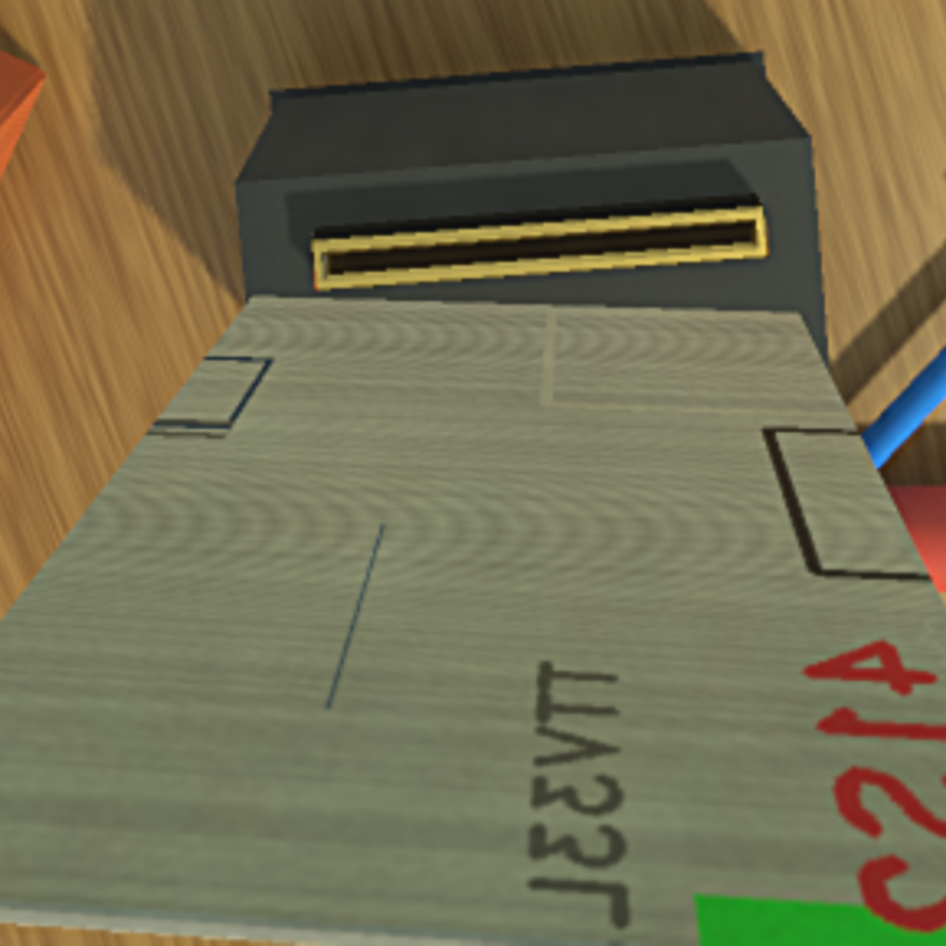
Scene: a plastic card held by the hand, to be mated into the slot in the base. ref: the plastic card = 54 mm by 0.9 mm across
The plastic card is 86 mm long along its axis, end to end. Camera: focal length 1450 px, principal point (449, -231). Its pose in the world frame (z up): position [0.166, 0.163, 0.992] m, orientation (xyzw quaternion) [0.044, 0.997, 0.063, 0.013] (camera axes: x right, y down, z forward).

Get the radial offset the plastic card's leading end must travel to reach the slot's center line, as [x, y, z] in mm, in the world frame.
[-2.2, 11.9, 1.0]
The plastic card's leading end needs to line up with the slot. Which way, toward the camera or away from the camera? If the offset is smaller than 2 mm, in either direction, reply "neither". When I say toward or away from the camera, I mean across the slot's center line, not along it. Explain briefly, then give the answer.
Tip at (521, 308), slot at (538, 250)
Gap along the axis ≈ 46.1 mm
Pushed straight in, it lands at (513, 162)
Its miss has a component of 89.6 px toward the camera
Scale that way ≈ 7.54 px/mm
Offset = 89.6 / 7.54 = 11.9 mm
Final answer: Away
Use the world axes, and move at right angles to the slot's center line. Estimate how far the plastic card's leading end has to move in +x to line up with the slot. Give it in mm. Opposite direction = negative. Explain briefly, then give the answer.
Move right ≈ 2.4 mm, along [-1.00, 0.02, 0.00]
Move away from the camera ≈ 11.9 mm, along [0.02, 1.00, 0.08]
x: 2.4 × -1.0 + 11.9 × 0.02 = -2.2 mm
Final answer: -2.2
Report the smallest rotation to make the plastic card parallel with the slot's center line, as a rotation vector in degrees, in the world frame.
[-7, -3, 0]
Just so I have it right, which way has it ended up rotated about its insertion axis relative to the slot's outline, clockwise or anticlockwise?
Clockwise
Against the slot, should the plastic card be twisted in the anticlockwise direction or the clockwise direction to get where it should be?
anticlockwise
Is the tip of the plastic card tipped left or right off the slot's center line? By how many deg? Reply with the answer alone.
Right, 3 degrees
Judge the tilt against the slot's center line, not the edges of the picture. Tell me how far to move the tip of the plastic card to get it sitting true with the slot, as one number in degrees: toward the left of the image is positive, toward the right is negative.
3°
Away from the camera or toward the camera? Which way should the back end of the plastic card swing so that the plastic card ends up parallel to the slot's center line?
Away
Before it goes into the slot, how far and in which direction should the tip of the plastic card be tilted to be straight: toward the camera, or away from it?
7° toward the camera
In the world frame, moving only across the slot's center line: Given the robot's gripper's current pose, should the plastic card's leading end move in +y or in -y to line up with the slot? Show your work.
Move right ≈ 2.4 mm, along [-1.00, 0.02, 0.00]
Move away from the camera ≈ 11.9 mm, along [0.02, 1.00, 0.08]
y: 2.4 × 0.02 + 11.9 × 1.0 = 11.9 mm
Final answer: +y
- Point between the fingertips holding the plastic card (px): (449, 781)
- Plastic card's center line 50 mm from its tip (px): (489, 537)
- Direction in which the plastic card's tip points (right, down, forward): [0.09, 0.07, 0.99]
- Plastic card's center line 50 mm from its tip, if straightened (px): (537, 628)
